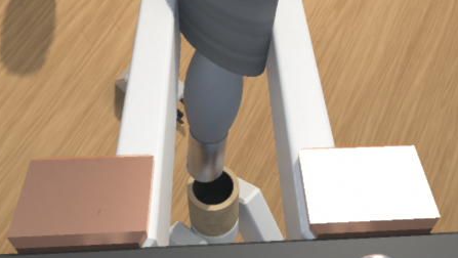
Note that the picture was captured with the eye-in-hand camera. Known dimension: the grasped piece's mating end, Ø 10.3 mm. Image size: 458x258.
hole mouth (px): [213, 186]
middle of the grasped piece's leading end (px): [204, 166]
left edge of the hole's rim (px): [193, 187]
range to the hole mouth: 14.8 cm
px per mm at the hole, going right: 3.4
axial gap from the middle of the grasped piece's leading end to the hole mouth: 10.1 mm
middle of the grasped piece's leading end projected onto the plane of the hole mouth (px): [206, 187]
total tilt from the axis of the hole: 6°
